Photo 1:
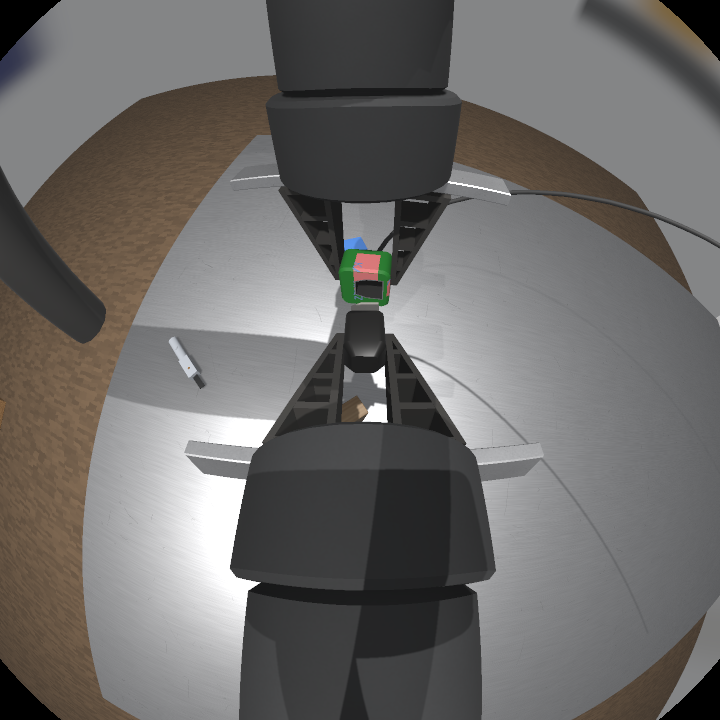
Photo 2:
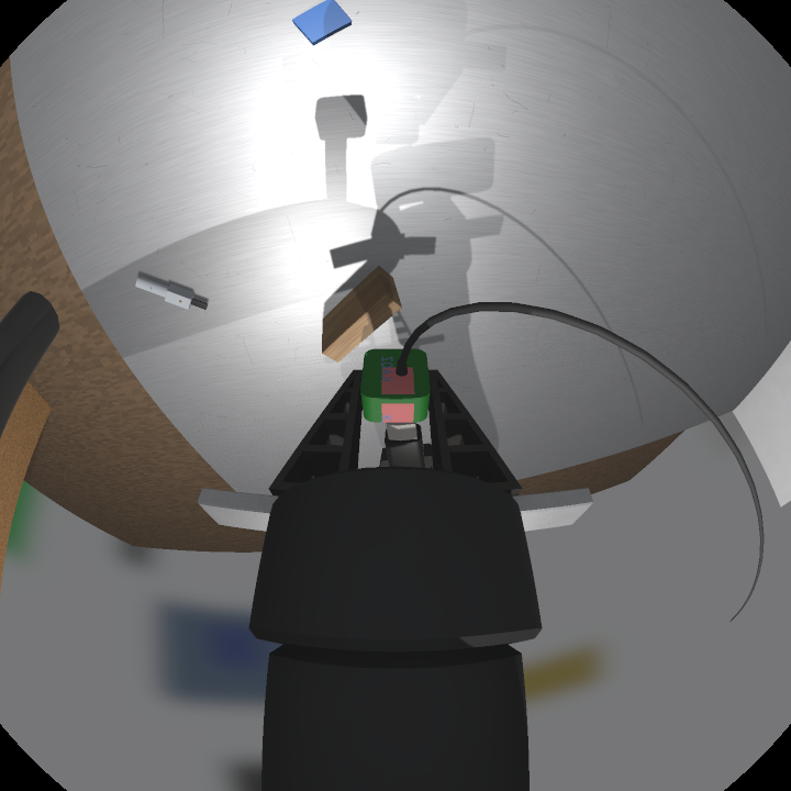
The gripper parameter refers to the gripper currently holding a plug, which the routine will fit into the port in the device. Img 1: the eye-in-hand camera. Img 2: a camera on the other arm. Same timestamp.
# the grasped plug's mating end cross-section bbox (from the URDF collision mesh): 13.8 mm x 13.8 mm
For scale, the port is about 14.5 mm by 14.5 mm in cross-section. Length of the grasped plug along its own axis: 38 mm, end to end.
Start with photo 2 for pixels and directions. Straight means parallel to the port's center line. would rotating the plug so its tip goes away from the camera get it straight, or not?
no
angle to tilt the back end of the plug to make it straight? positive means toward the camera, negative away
-19°
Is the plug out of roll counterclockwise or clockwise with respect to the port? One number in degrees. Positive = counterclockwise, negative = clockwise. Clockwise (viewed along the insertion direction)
0
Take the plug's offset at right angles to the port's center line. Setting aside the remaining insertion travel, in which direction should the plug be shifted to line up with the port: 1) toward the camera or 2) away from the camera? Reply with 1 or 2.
1
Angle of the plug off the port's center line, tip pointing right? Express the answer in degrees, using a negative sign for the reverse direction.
-9
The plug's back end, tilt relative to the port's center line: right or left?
right
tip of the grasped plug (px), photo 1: (364, 313)
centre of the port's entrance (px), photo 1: (368, 289)
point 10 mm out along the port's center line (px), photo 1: (366, 303)
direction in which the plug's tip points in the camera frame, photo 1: [0.01, -0.69, 0.72]
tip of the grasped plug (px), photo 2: (400, 417)
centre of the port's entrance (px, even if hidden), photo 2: (401, 398)
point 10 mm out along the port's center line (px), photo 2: (400, 413)
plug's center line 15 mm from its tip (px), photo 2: (404, 442)
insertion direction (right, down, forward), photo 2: [0.00, -0.69, -0.72]
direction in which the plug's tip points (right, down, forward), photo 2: [-0.14, -0.88, -0.45]
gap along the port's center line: 15 mm
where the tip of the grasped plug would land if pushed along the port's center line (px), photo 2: (400, 395)
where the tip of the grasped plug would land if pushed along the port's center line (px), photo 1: (368, 291)
